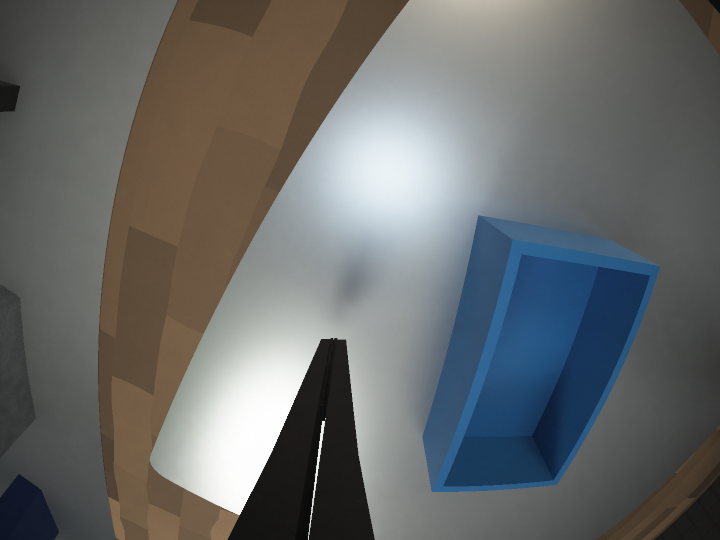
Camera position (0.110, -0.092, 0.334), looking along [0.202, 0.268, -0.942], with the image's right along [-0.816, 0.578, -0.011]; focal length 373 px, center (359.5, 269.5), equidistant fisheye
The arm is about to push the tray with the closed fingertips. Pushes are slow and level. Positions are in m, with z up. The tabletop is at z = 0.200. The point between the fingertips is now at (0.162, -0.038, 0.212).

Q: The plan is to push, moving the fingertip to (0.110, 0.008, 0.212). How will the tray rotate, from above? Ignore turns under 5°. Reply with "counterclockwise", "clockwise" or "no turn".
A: no turn
